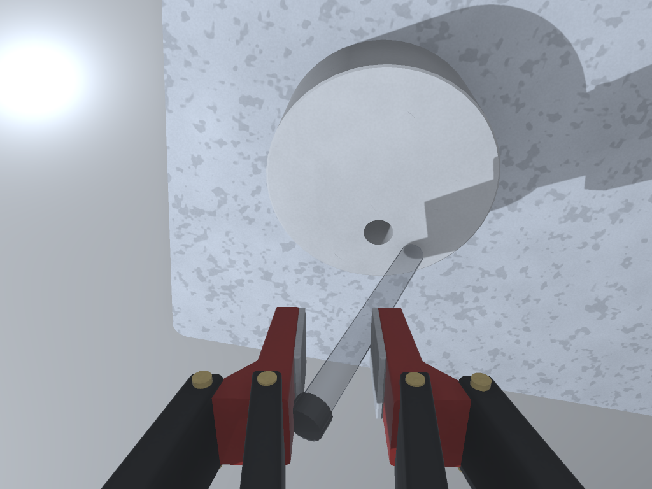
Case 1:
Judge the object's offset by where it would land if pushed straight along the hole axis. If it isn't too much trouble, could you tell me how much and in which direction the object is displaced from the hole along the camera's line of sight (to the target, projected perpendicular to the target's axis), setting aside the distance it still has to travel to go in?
10 mm away from the camera
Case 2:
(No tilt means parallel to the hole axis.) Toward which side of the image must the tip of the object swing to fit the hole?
Left
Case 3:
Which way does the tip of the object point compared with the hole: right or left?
Right
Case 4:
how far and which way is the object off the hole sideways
13 mm right
